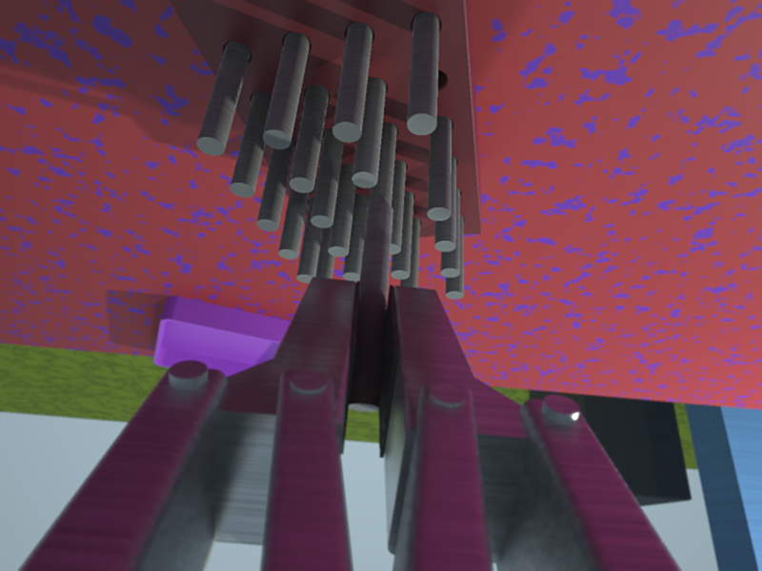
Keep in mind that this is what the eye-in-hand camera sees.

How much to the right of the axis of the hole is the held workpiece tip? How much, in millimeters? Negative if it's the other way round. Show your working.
Tip at [381, 197], hole at [434, 80]
Gap along the axis ≈ 37.7 mm
Pushed straight in, it lands at [390, 87]
Its miss has a component of 43.5 px to the left
Scale that way ≈ 3.63 px/mm
Offset = 43.5 / 3.63 = 12.0 mm
=> -12.0

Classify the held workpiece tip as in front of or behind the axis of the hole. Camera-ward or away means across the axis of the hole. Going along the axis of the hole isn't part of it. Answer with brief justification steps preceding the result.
Tip at [381, 197], hole at [434, 80]
Gap along the axis ≈ 37.7 mm
Pushed straight in, it lands at [390, 87]
Its miss has a component of 8.5 px away from the viewer
Scale that way ≈ 2.92 px/mm
Offset = 8.5 / 2.92 = 2.9 mm
=> behind
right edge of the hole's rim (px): [446, 81]
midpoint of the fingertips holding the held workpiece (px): [369, 328]
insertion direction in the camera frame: [0.07, -0.89, 0.45]
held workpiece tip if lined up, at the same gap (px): [430, 192]
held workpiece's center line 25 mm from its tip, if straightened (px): [373, 288]
